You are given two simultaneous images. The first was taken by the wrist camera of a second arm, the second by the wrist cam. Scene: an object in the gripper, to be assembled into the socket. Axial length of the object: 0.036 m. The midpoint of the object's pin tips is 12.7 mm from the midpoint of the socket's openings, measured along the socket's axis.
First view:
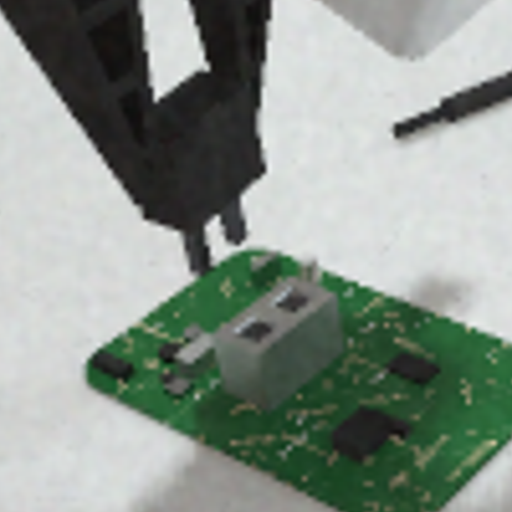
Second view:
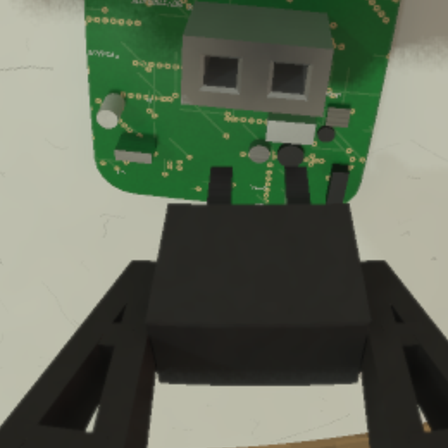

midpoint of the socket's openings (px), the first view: (274, 313)
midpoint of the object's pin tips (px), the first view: (219, 254)
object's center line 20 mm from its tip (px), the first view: (201, 175)
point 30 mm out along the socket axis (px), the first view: (250, 194)
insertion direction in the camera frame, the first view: [0.07, 0.74, 0.67]
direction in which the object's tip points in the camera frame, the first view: [0.07, 0.71, 0.70]
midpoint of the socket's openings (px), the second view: (254, 77)
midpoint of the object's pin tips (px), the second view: (258, 175)
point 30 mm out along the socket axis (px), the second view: (245, 189)
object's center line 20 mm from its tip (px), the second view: (258, 262)
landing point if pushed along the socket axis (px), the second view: (261, 132)
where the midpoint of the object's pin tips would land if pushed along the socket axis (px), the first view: (230, 303)
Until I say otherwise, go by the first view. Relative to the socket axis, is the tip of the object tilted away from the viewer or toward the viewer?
away
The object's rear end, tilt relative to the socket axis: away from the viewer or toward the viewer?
toward
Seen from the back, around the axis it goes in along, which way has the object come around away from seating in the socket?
Counterclockwise
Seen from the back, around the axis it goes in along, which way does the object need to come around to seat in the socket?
Clockwise
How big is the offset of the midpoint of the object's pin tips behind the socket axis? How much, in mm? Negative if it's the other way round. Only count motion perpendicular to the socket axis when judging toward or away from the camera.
7.2
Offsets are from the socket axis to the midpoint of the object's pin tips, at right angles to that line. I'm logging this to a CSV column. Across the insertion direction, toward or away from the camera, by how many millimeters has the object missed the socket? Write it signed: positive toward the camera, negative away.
-7.2
